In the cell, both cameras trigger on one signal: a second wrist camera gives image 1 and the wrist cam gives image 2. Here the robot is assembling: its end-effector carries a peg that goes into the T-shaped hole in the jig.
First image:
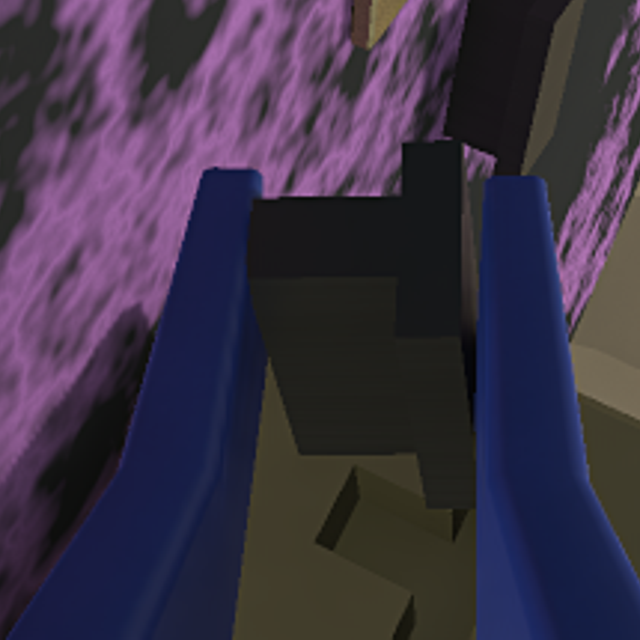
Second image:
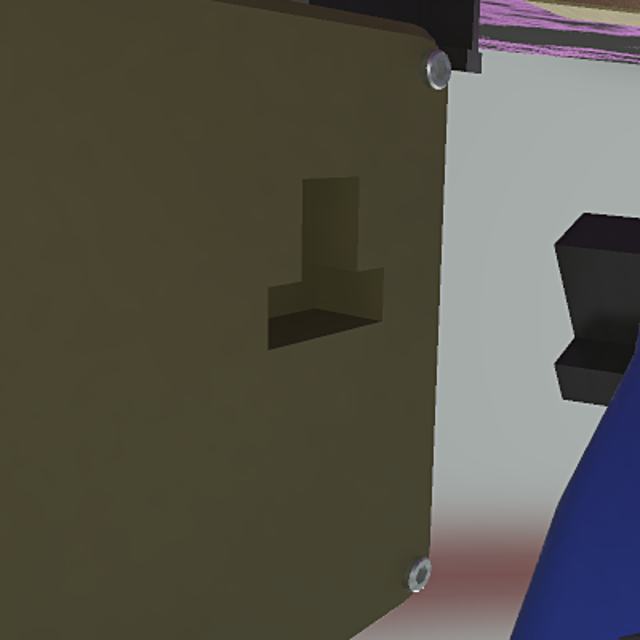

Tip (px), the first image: (391, 417)
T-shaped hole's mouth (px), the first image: (413, 542)
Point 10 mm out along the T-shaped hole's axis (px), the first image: (410, 510)
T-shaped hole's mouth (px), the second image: (330, 257)
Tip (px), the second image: (583, 293)
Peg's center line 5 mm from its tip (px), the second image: (623, 298)
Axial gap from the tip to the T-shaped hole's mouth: 34 mm
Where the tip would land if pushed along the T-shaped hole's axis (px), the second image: (330, 249)
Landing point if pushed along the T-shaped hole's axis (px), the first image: (404, 538)

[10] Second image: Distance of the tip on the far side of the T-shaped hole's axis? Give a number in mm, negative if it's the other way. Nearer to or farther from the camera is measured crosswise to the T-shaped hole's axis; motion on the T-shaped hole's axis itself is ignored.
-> 0

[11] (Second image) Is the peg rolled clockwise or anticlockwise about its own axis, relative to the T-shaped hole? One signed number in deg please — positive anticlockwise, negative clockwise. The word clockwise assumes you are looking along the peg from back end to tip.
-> 25

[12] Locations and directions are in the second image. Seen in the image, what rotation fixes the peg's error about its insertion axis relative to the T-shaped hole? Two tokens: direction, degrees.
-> clockwise 25

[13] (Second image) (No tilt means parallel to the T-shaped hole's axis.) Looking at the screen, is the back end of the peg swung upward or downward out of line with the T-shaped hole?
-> upward

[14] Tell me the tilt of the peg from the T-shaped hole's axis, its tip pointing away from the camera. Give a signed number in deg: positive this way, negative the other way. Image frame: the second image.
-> 1

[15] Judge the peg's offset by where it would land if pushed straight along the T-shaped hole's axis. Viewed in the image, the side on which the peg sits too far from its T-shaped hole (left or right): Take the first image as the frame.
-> Left

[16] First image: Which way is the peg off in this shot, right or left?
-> It's off to the left.
